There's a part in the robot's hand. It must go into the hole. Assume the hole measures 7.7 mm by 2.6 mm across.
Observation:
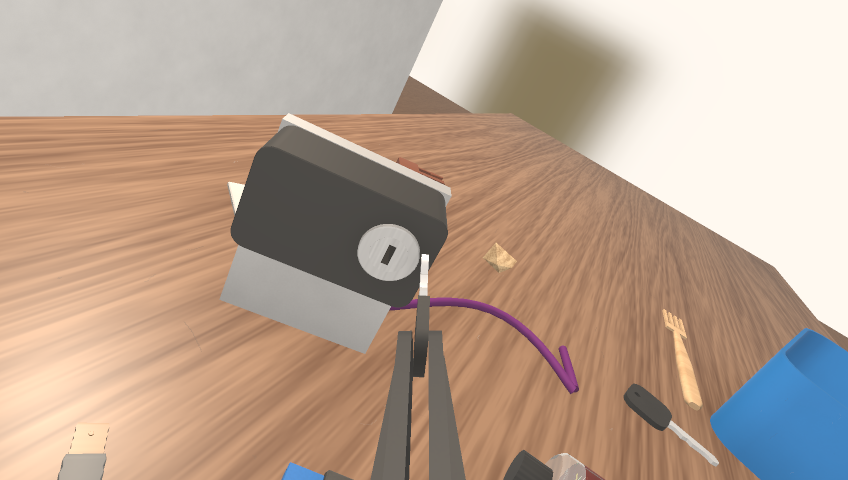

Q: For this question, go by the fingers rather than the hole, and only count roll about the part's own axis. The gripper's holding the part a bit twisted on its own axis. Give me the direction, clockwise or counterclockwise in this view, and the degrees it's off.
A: Clockwise, 5°

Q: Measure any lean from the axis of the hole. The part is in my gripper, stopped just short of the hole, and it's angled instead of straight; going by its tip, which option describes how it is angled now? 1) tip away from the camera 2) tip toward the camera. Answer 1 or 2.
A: 2

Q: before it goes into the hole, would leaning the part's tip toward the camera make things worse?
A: yes

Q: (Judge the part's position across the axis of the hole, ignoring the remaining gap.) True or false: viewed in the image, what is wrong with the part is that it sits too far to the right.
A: True

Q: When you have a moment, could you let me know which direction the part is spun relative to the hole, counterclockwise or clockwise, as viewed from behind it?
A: Counterclockwise
